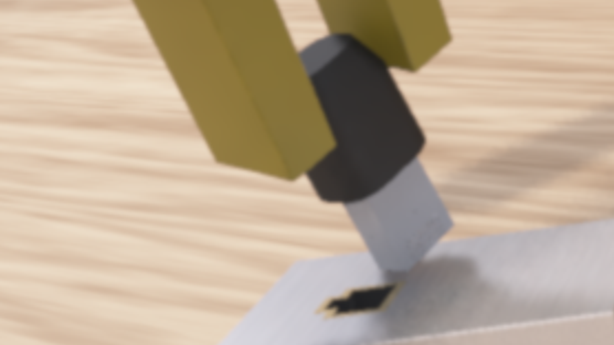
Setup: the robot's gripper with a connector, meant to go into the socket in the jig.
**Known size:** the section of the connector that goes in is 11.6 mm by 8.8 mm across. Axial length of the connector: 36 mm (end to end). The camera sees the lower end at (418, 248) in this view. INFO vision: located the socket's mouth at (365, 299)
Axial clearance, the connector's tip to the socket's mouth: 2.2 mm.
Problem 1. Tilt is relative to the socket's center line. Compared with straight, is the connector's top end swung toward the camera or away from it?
The top end is swung toward the camera.
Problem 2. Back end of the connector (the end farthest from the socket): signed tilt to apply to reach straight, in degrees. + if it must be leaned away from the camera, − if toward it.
12°
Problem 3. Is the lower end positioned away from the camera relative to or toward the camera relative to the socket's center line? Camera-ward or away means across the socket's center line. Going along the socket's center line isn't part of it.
Away
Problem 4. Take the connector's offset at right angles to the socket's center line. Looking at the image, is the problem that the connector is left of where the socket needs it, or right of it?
It's right of it.
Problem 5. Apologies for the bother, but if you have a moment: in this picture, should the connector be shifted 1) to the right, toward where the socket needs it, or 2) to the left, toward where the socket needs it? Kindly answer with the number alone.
2
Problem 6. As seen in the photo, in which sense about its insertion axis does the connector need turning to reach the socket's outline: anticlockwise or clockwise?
anticlockwise
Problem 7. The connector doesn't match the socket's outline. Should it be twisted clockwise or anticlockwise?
anticlockwise
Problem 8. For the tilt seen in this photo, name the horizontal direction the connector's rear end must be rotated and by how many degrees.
Right, 17°
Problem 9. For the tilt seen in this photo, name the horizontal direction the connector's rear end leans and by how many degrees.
Left, 17°
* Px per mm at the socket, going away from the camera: 1.8
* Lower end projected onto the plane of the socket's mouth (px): (420, 261)
